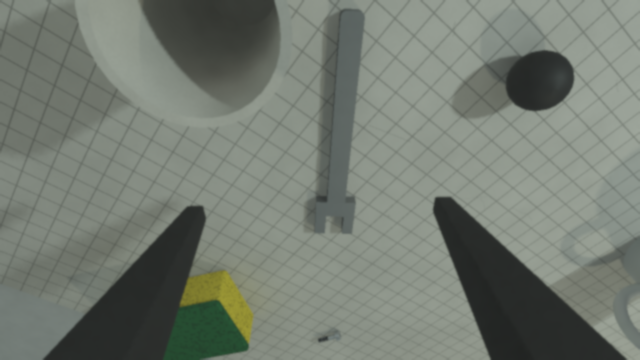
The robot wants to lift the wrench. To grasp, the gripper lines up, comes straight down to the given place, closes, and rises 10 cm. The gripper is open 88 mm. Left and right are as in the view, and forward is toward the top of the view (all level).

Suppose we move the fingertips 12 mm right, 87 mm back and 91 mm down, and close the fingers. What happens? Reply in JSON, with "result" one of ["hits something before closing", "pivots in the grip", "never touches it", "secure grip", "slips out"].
{"result": "never touches it"}

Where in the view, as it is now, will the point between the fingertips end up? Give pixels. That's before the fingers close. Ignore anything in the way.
[333, 223]
